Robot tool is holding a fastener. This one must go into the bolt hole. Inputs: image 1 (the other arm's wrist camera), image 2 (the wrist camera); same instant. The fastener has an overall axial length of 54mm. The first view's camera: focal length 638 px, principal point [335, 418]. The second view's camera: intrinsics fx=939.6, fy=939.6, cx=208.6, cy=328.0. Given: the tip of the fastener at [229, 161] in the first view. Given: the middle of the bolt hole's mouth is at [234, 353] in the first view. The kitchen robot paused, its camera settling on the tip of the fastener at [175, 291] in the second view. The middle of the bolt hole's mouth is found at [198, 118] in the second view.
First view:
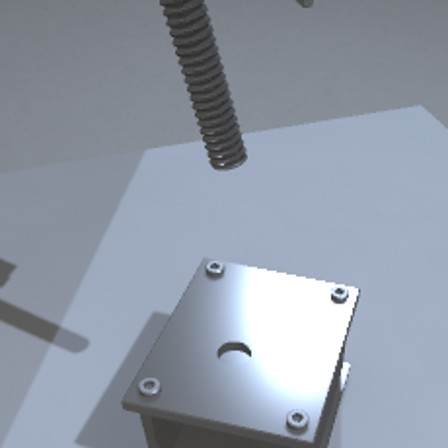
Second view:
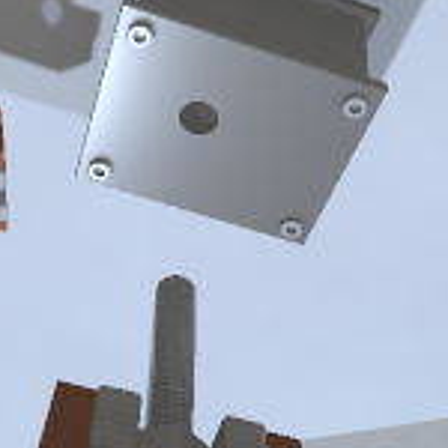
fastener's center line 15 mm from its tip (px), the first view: [207, 85]
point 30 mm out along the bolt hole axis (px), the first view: [228, 263]
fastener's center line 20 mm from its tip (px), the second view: [172, 351]
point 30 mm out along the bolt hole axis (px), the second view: [186, 201]
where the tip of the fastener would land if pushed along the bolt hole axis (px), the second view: [200, 124]
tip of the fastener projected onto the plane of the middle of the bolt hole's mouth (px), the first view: [239, 352]

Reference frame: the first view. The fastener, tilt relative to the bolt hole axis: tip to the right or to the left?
right

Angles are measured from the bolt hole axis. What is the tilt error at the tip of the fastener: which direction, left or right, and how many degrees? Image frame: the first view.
Right, 13°

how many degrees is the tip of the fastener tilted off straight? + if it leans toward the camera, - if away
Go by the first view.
+5°

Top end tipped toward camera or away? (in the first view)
away
